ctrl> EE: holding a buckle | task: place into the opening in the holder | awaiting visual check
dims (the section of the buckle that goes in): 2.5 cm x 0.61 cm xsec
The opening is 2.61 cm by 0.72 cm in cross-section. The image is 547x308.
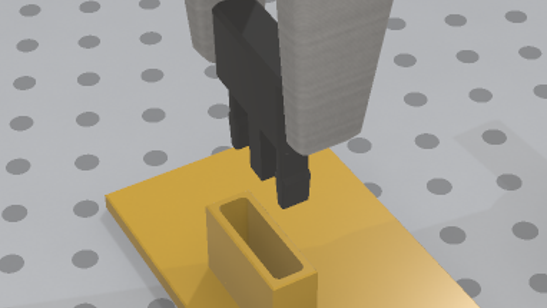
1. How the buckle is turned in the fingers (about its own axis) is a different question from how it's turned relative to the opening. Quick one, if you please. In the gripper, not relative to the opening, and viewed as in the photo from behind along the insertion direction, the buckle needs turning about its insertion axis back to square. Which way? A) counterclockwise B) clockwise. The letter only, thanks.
A
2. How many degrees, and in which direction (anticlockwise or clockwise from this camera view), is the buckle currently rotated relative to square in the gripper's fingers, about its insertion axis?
3°, clockwise
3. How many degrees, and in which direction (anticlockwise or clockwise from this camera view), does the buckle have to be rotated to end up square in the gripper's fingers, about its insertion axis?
3°, anticlockwise
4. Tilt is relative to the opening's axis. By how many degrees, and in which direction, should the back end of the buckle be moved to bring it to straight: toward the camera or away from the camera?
2°, away from the camera
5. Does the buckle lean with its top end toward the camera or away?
toward
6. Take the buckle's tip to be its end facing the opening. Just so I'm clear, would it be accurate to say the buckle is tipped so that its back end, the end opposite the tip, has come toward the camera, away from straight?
Yes
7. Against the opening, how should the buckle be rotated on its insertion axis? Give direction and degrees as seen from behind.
Anticlockwise 2°
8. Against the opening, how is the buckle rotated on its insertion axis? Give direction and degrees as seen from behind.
Clockwise 2°
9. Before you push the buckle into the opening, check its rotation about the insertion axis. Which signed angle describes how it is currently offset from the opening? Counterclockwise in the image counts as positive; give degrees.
-2°
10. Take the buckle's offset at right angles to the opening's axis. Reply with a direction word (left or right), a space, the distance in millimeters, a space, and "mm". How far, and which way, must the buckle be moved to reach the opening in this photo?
left 2 mm
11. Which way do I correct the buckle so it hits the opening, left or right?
left
